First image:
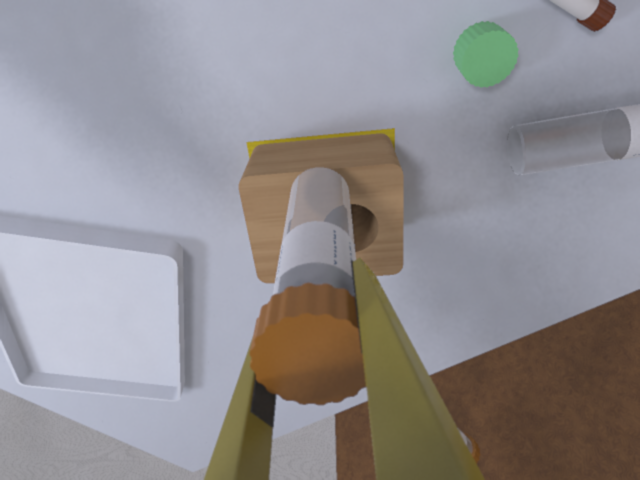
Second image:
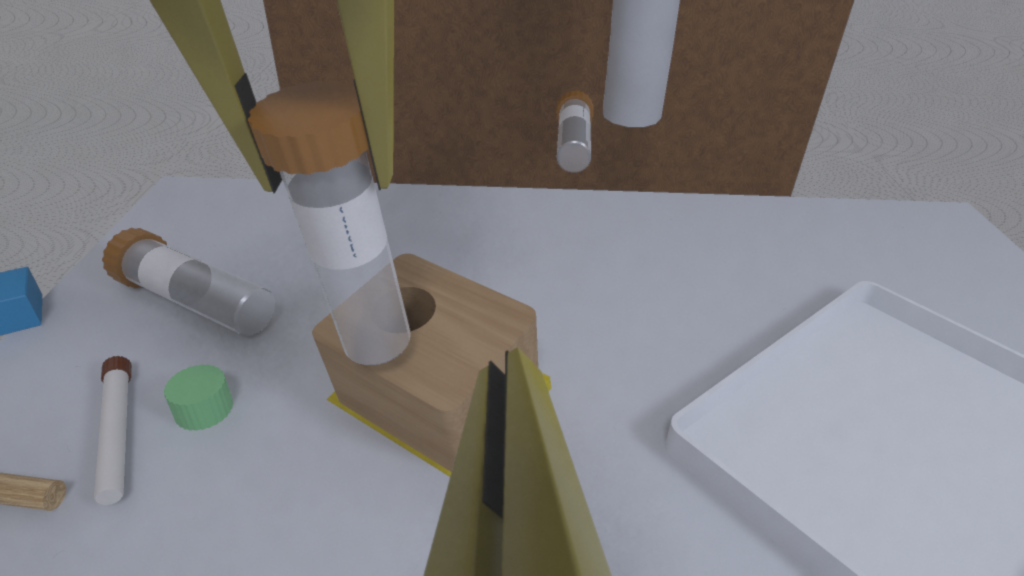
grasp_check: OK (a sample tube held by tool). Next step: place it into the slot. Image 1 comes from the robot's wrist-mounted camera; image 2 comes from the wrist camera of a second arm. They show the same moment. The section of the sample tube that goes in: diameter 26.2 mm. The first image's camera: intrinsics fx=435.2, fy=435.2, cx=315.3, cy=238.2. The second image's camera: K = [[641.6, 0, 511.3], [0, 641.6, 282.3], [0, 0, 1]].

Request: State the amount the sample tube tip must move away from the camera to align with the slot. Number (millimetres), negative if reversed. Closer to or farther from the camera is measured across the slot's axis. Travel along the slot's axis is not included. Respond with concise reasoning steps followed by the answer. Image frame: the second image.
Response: The second image: tip at (377, 340), slot at (403, 309)
The first image: tip at (319, 193), slot at (350, 229)
Let g be the gap along the axis, d the offset away from the second image's camera, and s the offset to the right in the second image
s ≈ -13.6 mm
In the second image it looks -9.5 mm out along the axis: 0.72 g + 0.7 d + 0.02 s = -9.5
In the first image it looks -12.2 mm across the axis (right is positive): 0.79 d - 0.62 s = -12.2
Solving: g = 12.6 mm, d = -26.1 mm
Answer: 26.1
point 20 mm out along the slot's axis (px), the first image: (352, 250)
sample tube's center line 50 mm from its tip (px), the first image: (317, 254)
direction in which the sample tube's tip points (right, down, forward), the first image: [0.02, -0.51, 0.86]
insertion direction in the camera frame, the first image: [0.02, -0.51, 0.86]
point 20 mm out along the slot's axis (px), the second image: (395, 275)
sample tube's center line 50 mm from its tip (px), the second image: (347, 242)
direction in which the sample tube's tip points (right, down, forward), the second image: [0.06, 0.72, 0.69]
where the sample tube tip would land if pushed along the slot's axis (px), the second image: (383, 361)
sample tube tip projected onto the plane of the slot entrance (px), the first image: (320, 182)
